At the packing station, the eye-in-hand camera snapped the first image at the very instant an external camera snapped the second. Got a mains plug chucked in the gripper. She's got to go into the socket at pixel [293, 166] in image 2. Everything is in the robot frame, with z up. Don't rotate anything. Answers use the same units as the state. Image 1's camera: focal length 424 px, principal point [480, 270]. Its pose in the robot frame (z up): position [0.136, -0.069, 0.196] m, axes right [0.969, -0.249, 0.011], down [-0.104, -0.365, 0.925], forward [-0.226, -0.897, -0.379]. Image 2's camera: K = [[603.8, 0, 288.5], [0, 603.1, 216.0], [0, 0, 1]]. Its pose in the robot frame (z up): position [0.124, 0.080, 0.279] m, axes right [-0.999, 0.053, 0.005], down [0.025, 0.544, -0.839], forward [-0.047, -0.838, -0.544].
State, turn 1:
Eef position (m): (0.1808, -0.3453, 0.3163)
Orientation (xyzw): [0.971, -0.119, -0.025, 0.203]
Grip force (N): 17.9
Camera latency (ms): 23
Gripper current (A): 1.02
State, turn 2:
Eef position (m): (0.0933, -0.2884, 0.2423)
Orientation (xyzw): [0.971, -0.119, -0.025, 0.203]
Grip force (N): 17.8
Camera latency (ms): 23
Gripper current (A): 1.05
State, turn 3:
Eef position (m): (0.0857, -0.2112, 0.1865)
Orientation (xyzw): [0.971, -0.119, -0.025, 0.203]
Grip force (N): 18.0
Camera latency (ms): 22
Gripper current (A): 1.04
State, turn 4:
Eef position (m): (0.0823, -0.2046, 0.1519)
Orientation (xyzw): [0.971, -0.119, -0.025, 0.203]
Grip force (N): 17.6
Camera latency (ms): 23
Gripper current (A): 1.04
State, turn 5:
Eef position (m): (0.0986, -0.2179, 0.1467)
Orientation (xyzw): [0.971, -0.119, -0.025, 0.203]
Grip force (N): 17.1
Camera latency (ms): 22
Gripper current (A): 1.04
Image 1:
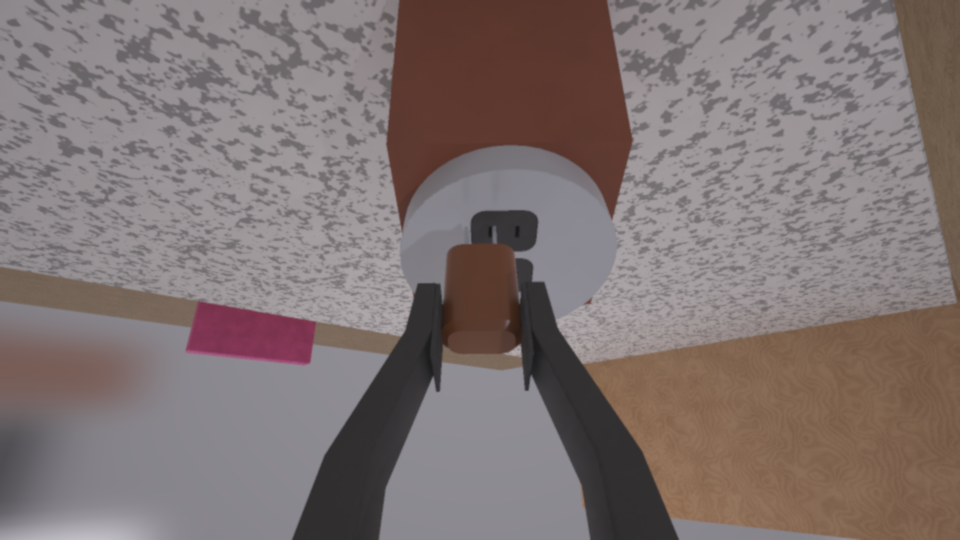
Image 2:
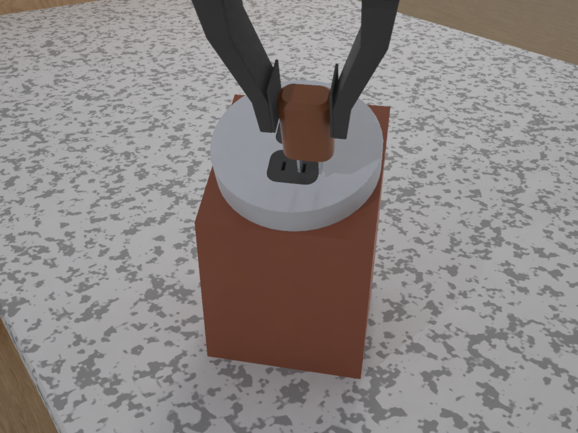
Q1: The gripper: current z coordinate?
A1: 0.1467
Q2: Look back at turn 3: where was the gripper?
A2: (0.0857, -0.2112, 0.1865)
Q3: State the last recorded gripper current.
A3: 1.04 A
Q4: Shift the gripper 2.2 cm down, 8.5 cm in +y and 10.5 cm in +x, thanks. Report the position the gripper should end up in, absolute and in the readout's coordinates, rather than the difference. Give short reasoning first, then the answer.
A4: Now at (0.0986, -0.2179, 0.1467)
Move by (0.1050, 0.0850, -0.0220)
x: 0.0986 + 0.1050 = 0.2036
y: -0.2179 + 0.0850 = -0.1329
z: 0.1467 - 0.0220 = 0.1247
Answer: (0.2036, -0.1329, 0.1247)
